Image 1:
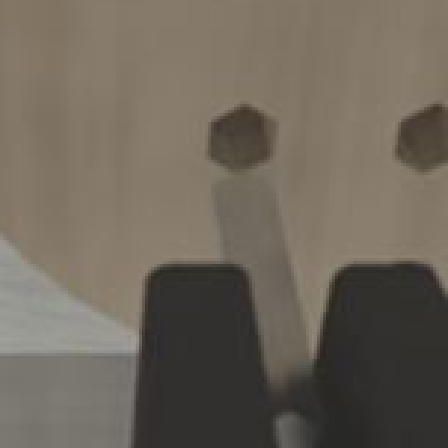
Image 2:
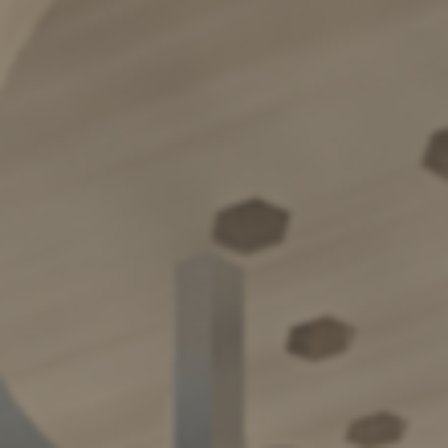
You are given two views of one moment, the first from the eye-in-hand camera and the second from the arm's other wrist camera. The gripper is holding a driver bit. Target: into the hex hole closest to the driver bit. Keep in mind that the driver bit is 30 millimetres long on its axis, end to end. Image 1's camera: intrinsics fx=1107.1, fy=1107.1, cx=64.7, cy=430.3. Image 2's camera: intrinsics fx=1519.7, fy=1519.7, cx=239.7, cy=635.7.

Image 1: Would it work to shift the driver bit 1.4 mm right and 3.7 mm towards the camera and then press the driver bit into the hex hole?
No. Tilt the driver bit's rear end 5.8° towards the camera, pivoting on its leading end. Then make that move, and slide it straight in.
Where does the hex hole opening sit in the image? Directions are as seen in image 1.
(241, 140)
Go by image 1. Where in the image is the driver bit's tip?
(239, 197)
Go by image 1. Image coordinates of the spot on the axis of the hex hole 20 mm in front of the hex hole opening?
(272, 255)
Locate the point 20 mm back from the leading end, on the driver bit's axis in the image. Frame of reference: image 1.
(267, 344)
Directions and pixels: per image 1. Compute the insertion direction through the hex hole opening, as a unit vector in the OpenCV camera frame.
[0.01, -0.64, 0.77]
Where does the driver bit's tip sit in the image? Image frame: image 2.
(208, 273)
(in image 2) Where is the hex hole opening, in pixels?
(250, 227)
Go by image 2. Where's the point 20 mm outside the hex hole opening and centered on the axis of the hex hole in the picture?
(277, 434)
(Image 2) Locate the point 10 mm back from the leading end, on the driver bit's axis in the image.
(207, 378)
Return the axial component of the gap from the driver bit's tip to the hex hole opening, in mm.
3.2
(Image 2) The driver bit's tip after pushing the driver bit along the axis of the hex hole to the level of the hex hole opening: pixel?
(204, 241)
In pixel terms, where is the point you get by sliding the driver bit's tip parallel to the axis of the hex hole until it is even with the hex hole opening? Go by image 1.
(235, 180)
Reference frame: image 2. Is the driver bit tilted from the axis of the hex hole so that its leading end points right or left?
Right
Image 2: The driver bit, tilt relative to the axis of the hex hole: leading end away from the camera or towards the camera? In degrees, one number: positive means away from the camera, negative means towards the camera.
-2.1
